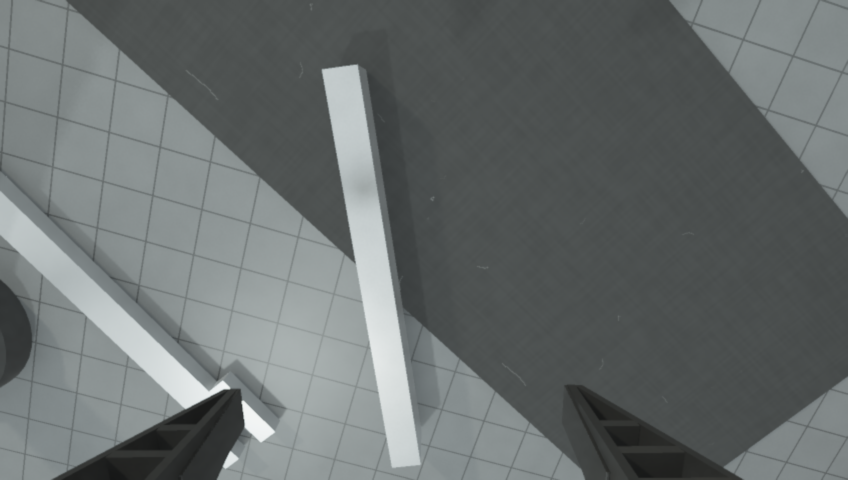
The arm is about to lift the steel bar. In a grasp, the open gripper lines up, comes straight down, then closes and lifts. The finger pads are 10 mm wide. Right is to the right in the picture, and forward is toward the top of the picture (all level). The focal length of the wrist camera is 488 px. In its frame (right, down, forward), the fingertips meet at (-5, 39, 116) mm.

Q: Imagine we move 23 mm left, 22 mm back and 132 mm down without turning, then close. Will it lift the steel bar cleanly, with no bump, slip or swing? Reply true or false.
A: false

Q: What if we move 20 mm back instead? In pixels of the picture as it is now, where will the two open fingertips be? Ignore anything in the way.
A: (251, 477) and (556, 474)

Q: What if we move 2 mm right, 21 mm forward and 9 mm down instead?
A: (256, 310) and (566, 306)

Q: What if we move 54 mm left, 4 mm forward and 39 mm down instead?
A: (119, 322) and (359, 319)
